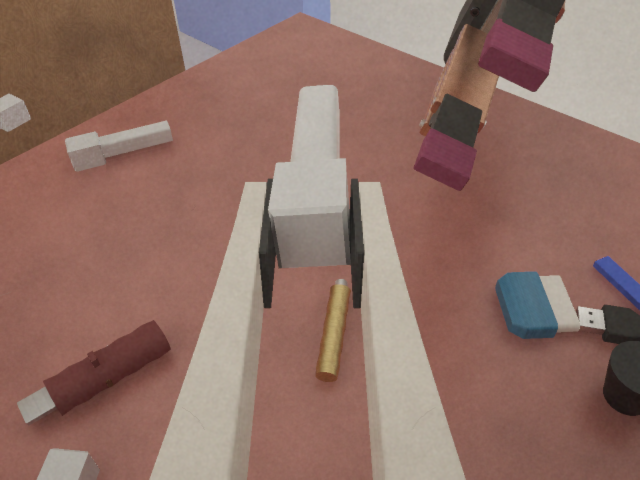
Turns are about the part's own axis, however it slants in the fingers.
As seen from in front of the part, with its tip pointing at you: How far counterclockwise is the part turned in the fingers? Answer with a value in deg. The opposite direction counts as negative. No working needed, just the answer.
-5.3
